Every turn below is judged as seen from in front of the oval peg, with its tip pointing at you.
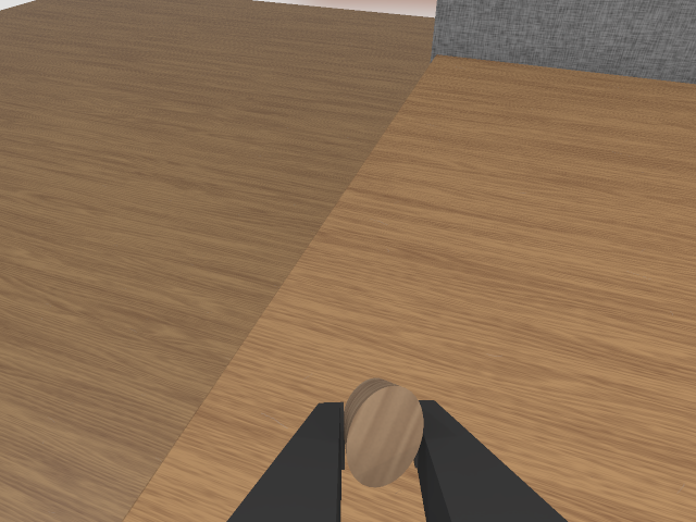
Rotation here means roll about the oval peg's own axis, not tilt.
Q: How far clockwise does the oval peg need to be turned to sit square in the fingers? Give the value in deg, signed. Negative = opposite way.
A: 27.0

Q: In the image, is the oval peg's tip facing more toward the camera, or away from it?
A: away

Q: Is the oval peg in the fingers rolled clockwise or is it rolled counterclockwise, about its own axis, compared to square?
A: counterclockwise
